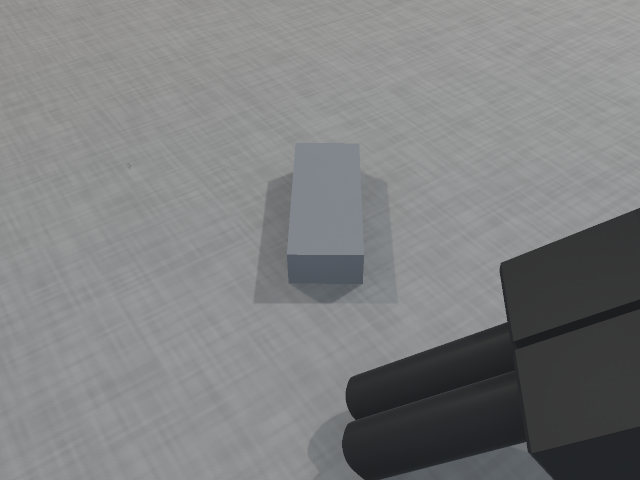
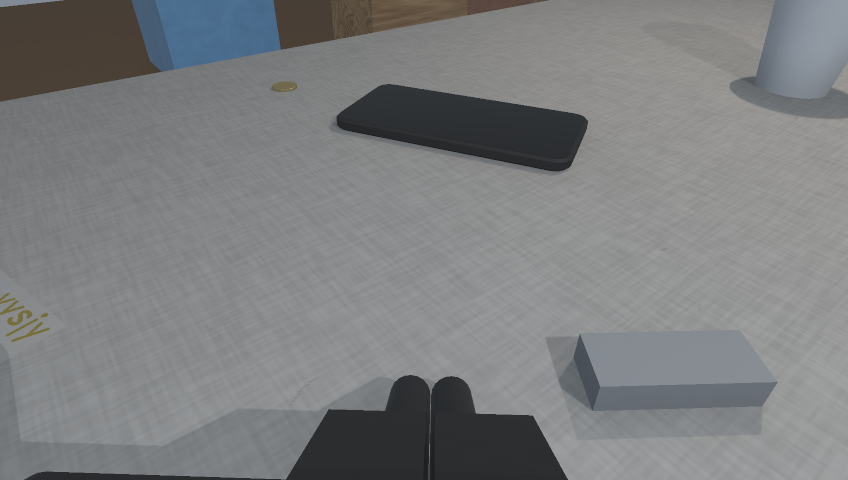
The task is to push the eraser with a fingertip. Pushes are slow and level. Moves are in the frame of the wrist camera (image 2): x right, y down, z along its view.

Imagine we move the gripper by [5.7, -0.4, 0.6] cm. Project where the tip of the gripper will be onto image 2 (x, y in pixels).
[597, 380]

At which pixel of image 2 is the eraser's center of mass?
[668, 368]

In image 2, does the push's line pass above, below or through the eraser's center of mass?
Through it

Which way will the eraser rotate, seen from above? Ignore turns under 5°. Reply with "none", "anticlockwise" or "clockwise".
none
